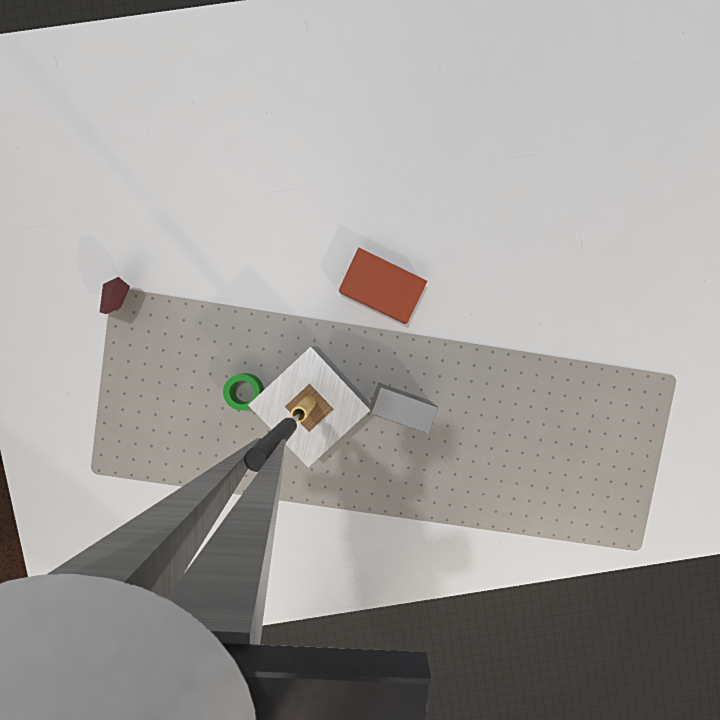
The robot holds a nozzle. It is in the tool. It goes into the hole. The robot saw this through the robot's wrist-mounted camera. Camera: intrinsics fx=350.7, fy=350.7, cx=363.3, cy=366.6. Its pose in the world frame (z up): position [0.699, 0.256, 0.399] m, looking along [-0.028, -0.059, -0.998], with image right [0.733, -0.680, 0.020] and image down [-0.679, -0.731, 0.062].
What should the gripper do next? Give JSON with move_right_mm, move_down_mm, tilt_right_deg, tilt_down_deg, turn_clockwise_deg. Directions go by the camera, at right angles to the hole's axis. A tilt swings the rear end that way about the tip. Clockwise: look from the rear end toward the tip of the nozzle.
{"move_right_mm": -0.4, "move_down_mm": 0.1, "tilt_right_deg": 0, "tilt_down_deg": 1, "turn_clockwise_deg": 0}
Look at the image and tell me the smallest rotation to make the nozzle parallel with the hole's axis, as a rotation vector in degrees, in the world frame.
[1, -1, 0]
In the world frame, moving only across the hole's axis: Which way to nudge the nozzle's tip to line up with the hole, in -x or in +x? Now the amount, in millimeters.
0 mm
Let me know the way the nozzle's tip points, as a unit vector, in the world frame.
[-0.02, -0.02, -1.00]
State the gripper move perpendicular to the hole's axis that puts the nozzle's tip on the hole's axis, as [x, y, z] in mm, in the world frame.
[-0.3, 0.2, 0.0]
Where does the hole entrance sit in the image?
(298, 414)
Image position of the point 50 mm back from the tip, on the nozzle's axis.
(285, 428)
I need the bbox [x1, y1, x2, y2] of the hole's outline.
[292, 408, 304, 420]
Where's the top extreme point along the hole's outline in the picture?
(298, 408)
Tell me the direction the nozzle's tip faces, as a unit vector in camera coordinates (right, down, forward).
[-0.02, -0.04, 1.00]
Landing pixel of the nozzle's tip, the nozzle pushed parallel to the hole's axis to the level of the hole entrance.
(299, 414)
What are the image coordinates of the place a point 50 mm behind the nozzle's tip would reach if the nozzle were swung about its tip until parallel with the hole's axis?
(285, 430)
